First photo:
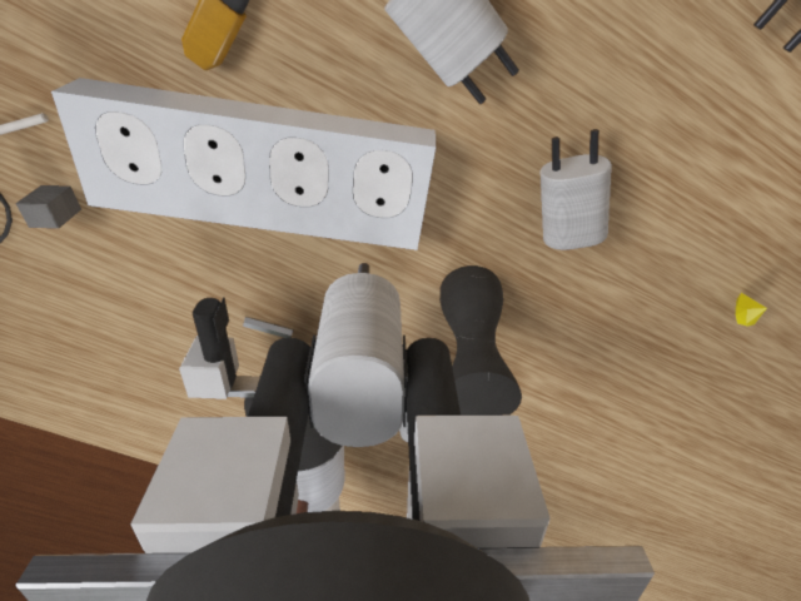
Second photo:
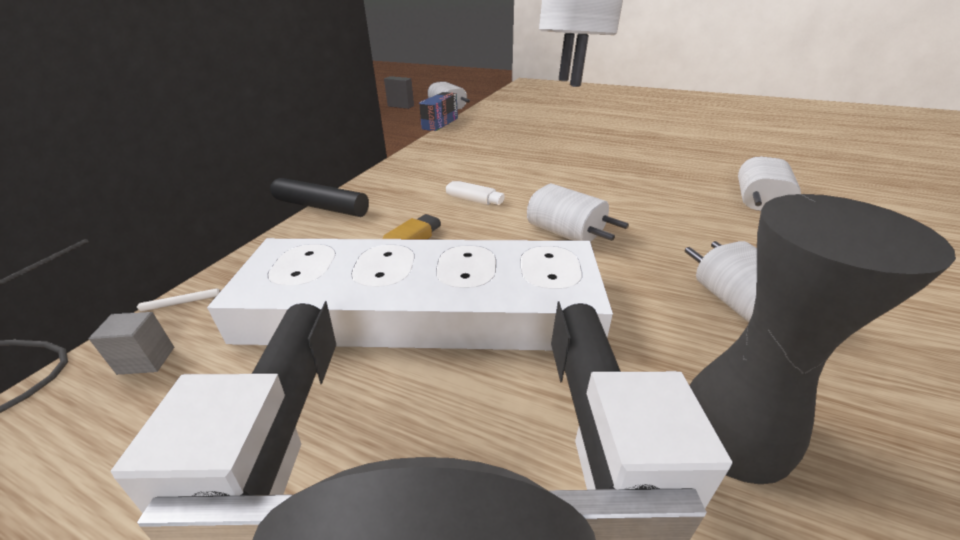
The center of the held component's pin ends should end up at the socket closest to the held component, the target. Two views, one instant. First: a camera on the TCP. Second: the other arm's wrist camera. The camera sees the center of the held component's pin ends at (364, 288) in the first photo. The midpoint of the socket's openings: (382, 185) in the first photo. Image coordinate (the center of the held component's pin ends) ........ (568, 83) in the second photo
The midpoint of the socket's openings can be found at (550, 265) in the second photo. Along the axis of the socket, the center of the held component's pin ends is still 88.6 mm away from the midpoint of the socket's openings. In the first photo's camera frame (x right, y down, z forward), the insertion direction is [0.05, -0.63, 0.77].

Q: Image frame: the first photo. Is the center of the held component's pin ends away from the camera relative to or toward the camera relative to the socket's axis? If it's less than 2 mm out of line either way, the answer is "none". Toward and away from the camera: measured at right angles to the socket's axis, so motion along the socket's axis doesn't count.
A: none
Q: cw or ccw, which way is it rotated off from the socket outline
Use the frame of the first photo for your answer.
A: ccw
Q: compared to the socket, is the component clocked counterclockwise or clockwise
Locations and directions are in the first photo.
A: counterclockwise
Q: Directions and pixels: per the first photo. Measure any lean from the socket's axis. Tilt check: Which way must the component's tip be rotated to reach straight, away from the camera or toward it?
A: The tip must be rotated 7° toward the camera.
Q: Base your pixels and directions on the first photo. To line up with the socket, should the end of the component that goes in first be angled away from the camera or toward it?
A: toward
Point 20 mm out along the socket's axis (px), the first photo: (379, 203)
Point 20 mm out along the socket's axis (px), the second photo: (553, 232)
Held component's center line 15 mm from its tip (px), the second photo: (575, 41)
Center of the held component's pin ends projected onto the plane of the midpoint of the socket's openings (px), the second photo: (550, 265)
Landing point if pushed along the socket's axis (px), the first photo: (382, 185)
